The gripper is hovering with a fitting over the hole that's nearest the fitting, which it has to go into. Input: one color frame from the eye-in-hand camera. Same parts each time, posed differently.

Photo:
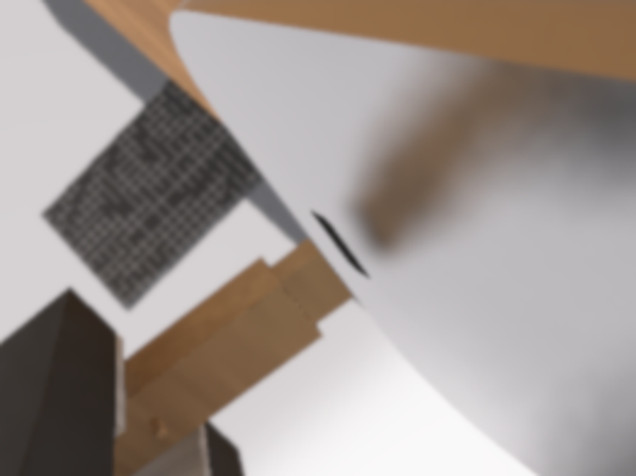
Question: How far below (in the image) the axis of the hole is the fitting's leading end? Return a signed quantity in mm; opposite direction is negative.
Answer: 1.4
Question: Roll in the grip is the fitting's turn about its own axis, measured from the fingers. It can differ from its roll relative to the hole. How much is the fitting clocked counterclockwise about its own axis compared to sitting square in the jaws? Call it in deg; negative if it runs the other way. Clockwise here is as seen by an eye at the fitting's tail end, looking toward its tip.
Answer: -13
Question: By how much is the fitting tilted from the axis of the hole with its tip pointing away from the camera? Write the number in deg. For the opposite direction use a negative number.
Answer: -10
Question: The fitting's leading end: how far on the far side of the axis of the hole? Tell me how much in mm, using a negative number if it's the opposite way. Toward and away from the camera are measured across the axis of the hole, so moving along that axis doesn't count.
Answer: -1.6
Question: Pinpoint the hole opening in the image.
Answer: (340, 245)

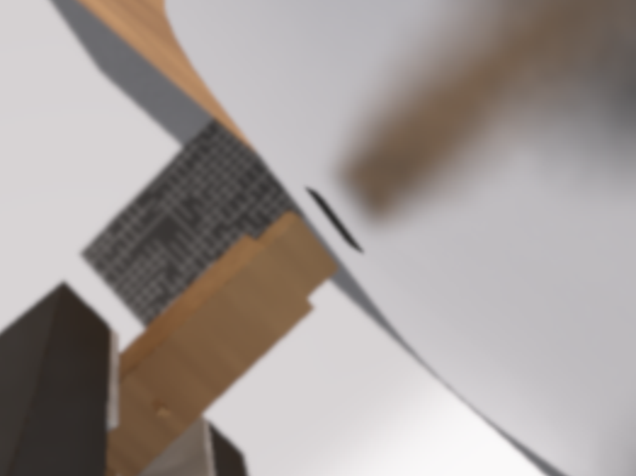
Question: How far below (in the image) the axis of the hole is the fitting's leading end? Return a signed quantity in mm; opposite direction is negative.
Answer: 0.0
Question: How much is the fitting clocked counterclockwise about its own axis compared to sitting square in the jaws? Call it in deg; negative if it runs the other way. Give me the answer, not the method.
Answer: 0
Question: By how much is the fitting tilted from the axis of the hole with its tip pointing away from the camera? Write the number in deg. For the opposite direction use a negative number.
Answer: 0
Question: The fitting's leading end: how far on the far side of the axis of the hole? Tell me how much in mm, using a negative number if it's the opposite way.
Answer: 0.0
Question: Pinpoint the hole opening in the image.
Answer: (334, 220)

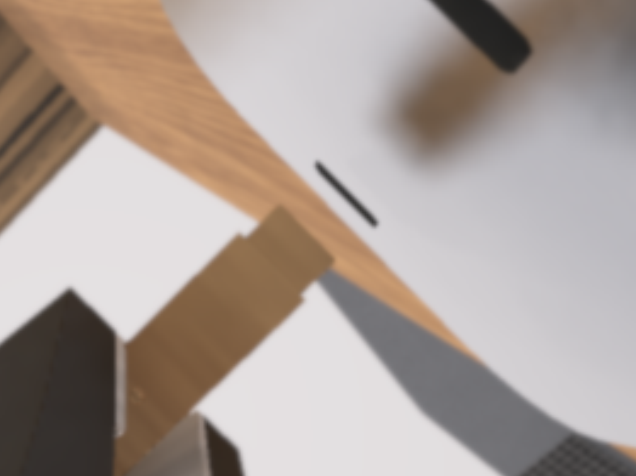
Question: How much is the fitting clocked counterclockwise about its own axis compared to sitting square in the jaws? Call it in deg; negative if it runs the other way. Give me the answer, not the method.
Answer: 31
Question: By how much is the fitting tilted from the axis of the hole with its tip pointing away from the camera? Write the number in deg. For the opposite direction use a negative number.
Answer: -6
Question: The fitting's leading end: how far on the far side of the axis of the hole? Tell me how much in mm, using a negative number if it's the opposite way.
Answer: -5.6
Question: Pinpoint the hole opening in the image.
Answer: (346, 194)

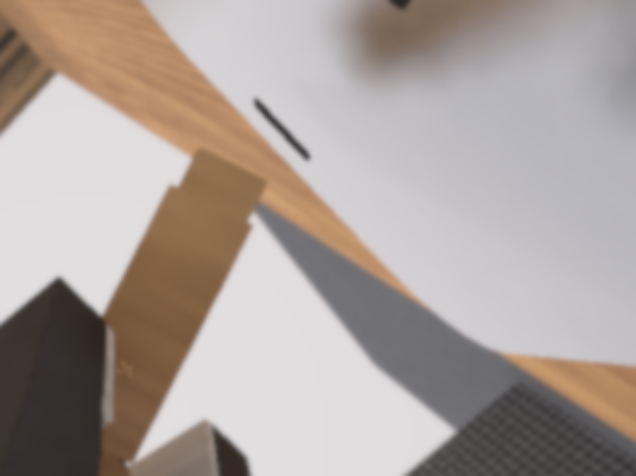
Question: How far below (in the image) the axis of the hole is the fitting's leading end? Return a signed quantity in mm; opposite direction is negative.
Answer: -1.2
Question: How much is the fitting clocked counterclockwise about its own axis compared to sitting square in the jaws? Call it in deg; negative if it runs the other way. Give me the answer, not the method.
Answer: 30
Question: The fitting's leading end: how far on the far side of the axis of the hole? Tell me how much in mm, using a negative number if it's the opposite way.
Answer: -11.1
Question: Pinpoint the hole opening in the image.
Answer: (281, 129)

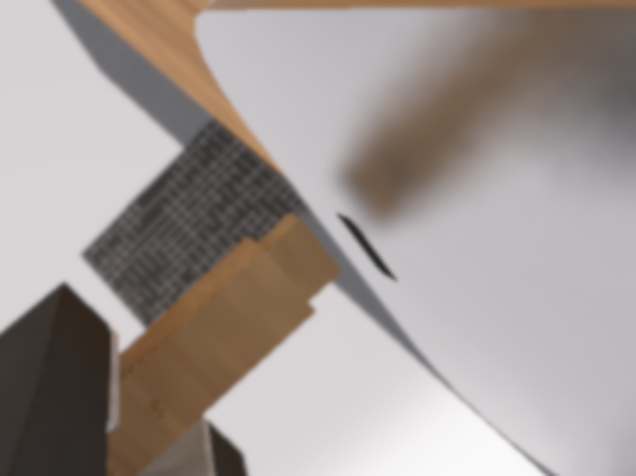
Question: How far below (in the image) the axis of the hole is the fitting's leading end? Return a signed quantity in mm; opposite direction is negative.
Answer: -4.9
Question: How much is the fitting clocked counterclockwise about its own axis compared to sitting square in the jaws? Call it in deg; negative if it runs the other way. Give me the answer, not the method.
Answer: 2
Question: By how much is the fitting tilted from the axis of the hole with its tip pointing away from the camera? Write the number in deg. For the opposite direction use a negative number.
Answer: -1
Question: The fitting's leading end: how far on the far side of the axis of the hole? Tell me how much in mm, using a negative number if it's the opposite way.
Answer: 2.6
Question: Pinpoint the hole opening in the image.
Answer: (367, 247)

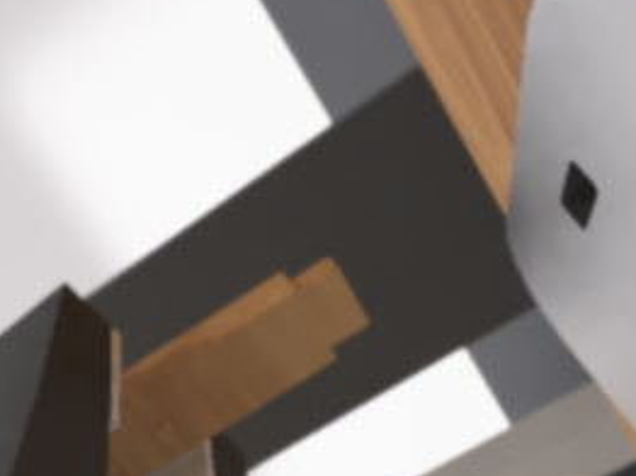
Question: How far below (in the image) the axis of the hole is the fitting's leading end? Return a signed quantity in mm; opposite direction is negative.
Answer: -5.1
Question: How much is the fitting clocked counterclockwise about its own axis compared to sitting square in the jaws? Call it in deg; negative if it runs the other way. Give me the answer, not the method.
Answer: 1
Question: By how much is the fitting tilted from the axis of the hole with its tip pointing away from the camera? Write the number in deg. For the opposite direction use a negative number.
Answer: 0
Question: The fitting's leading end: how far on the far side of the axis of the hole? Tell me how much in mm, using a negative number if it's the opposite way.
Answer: 1.6
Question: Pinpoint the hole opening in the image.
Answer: (578, 196)

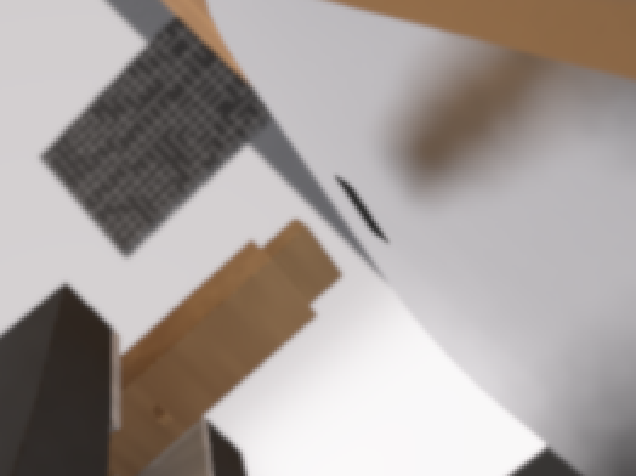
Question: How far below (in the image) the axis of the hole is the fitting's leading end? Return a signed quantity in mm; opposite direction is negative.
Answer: 0.0
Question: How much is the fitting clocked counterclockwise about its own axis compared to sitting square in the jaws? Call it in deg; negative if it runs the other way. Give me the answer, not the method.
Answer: -7
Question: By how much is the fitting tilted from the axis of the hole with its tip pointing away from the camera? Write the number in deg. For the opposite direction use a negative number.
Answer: 0
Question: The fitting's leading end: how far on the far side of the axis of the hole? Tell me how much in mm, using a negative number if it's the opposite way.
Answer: 0.0
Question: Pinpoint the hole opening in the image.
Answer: (362, 209)

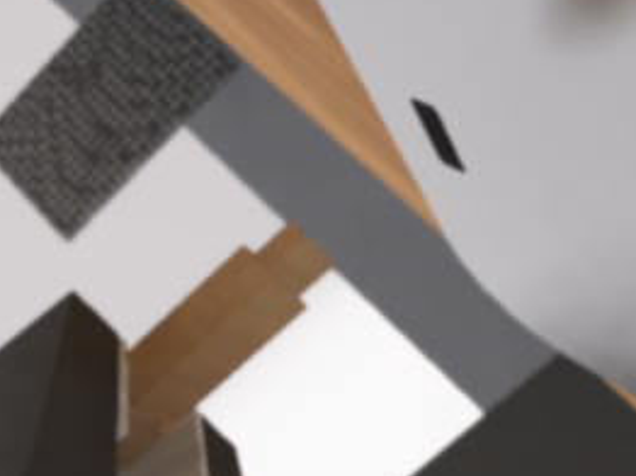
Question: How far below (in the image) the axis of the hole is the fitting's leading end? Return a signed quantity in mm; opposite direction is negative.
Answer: -0.9
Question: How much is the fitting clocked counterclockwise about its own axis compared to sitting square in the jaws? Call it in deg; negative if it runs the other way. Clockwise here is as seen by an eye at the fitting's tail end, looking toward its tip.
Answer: -31
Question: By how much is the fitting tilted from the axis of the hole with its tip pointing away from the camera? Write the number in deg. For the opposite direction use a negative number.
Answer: -11
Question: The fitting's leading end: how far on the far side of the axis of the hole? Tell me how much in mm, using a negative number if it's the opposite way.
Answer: -2.4
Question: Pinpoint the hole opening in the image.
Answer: (438, 136)
